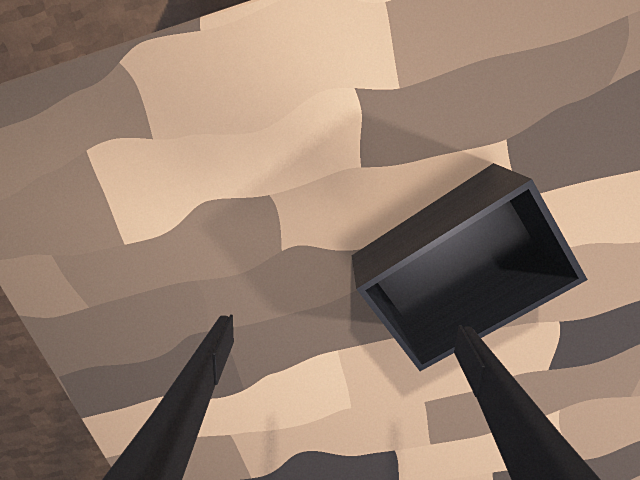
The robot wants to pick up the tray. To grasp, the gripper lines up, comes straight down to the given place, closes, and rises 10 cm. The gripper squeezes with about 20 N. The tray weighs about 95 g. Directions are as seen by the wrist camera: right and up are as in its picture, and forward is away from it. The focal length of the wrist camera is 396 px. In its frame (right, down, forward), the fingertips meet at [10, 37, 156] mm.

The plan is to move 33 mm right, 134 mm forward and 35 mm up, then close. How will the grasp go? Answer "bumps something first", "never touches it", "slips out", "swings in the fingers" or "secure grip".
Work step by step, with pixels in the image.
Open fingertips: [318, 240] and [438, 245]
Their height above the table: 5 mm
Way in: clear.
The fingers overlap it by 50 mm from their tips.
Width at the pads: 29 mm
Once gripped, the pads press on it head-on.
Weight: about 95 g
Center of mass: [454, 263], 51 mm horizontally from the middle of where it's gripped
The pads can hold that.
Answer: secure grip

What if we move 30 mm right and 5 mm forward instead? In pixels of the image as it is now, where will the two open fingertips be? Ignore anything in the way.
[308, 325] and [524, 335]

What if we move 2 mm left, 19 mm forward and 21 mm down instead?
[238, 367] and [437, 376]

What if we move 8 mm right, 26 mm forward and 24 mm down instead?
[262, 367] and [454, 376]

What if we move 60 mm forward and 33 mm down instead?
[257, 365] and [418, 372]
